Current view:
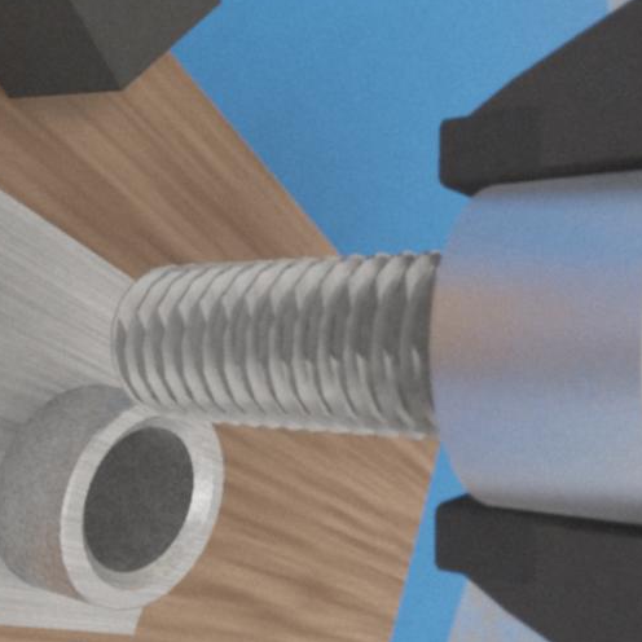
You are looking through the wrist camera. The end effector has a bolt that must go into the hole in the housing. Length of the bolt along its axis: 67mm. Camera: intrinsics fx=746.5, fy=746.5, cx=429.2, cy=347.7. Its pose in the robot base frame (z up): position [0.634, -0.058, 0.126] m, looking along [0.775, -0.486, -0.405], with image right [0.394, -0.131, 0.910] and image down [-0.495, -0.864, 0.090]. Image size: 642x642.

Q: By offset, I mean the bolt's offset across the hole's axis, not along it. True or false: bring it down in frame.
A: True
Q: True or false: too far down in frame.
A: False
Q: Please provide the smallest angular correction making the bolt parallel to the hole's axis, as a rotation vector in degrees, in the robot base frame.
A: [7, 3, 0]
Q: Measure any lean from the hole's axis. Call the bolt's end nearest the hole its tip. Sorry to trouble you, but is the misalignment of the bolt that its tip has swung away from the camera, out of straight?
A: Yes
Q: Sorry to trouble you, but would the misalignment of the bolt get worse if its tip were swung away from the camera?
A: Yes
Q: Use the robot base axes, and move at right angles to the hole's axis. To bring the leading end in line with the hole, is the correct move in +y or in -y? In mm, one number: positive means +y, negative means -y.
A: -23.2
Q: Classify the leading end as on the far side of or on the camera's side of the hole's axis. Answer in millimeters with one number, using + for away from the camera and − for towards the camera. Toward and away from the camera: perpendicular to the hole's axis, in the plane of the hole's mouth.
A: -10.9
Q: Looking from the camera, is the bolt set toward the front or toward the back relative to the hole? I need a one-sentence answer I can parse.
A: It is set toward the front.
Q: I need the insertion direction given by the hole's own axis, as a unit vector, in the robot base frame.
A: [0.00, 0.00, -1.00]
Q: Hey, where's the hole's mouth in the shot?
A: (154, 501)
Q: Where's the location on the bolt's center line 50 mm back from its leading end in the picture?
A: (531, 346)
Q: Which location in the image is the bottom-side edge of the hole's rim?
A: (137, 575)
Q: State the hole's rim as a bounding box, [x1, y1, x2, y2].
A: [94, 428, 204, 575]
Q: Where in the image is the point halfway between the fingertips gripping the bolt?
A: (463, 345)
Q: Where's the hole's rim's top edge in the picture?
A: (170, 429)
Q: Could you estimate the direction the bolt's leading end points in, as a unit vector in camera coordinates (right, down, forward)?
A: [-0.87, -0.01, 0.49]
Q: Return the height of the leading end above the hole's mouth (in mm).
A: 6.7 mm
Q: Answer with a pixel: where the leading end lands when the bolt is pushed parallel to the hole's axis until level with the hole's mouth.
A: (132, 337)
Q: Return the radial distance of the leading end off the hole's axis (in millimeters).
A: 24.0 mm
